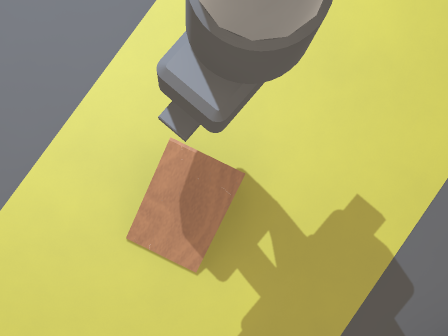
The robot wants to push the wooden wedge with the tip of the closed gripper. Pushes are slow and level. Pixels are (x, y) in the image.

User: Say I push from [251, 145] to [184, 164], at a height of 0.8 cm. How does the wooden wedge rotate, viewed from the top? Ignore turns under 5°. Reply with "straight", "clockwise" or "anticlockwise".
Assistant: anticlockwise

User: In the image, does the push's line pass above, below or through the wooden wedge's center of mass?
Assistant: Above it

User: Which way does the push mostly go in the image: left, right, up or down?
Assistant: left
